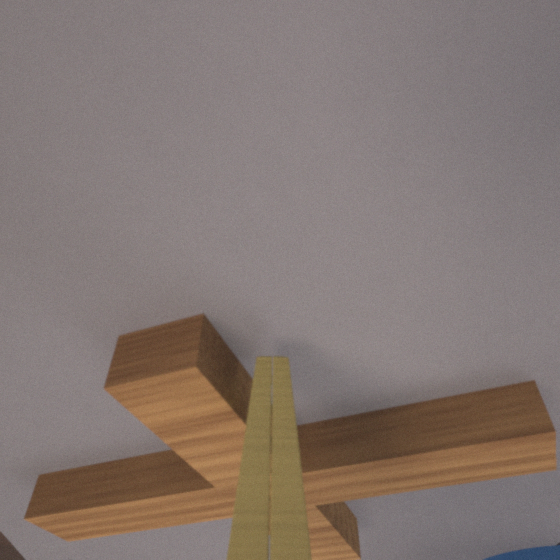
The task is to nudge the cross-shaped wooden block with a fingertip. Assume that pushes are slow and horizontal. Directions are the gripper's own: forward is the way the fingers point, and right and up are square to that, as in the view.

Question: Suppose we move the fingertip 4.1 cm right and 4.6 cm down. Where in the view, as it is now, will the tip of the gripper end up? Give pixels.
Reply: (407, 463)

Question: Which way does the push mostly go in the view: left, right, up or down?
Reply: right

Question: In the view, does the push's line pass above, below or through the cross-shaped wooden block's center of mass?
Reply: Above it

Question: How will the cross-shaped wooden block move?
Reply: It slides, and turns clockwise by about 20° (seen from above).

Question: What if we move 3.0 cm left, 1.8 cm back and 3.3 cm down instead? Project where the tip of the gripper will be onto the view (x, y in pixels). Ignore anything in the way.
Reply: (152, 505)
